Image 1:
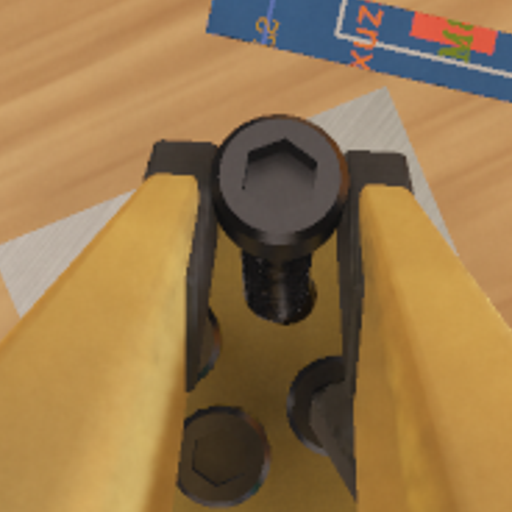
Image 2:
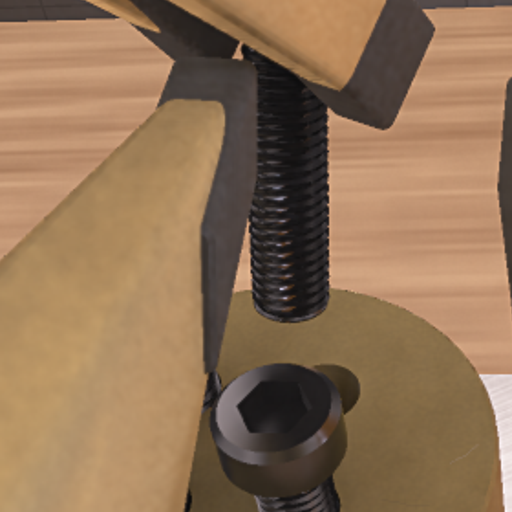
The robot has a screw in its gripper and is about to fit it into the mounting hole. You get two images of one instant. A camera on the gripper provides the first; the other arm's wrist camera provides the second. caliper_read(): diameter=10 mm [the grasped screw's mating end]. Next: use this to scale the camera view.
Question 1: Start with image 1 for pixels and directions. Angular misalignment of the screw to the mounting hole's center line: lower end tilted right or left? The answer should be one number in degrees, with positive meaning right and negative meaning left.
-0.7
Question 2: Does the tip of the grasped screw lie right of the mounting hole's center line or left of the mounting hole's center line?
Left
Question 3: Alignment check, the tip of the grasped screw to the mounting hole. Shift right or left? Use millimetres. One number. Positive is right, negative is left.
2
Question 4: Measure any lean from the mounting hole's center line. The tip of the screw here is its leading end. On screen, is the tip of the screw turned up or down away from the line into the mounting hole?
down
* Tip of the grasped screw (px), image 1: [275, 291]
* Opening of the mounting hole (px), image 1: [286, 294]
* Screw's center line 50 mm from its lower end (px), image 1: [280, 177]
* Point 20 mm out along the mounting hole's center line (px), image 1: [287, 289]
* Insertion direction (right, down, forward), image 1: [-0.08, 0.01, 1.00]
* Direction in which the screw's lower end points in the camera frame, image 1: [-0.09, 0.23, 0.97]
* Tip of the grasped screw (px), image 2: [291, 302]
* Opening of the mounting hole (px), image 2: [322, 392]
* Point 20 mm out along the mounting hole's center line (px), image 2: [300, 289]
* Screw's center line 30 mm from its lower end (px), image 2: [285, 90]
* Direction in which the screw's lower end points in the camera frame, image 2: [-0.06, 0.82, 0.57]
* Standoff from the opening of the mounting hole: 17 mm
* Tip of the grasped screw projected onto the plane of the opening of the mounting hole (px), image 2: [310, 389]
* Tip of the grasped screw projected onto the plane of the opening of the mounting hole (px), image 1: [275, 295]
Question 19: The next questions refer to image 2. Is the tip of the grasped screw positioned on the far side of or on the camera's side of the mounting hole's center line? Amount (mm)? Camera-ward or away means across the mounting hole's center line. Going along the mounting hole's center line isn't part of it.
Far side, 1 mm
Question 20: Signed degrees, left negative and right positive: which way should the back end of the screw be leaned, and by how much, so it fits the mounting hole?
-8.8°
